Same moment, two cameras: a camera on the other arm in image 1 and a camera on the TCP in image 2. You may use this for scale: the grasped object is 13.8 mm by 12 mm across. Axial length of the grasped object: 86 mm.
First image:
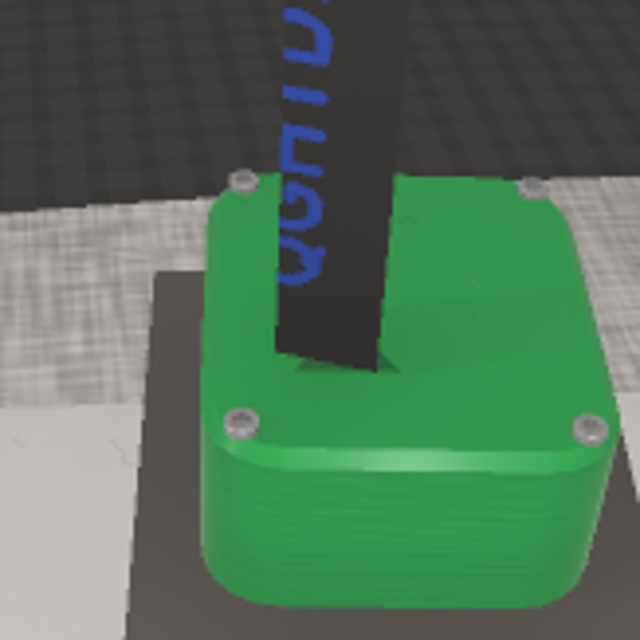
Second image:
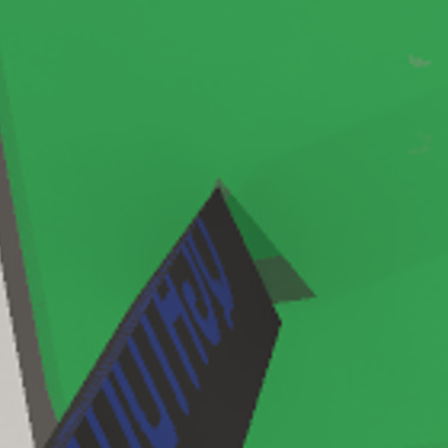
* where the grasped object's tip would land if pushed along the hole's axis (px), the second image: (212, 268)
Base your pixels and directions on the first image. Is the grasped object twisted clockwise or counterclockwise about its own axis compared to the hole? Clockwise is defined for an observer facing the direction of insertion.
clockwise
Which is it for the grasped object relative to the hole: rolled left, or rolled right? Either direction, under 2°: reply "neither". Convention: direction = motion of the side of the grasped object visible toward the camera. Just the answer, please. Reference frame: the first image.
left
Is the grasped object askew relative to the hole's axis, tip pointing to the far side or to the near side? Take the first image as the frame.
far side
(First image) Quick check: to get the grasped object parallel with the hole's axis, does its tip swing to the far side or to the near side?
near side
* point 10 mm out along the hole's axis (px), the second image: (218, 288)
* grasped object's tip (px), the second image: (210, 271)
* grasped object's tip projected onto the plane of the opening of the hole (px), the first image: (331, 350)
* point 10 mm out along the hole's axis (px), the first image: (350, 292)
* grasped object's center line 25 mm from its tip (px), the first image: (342, 195)
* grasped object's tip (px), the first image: (332, 342)
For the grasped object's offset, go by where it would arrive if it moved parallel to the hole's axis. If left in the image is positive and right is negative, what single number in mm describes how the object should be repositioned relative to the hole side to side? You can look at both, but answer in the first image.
-2 mm
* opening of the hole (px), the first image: (346, 351)
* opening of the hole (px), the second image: (233, 265)
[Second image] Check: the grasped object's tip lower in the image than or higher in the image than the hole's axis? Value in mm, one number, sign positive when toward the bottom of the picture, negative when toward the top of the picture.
0
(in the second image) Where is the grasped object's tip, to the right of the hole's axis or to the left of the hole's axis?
left
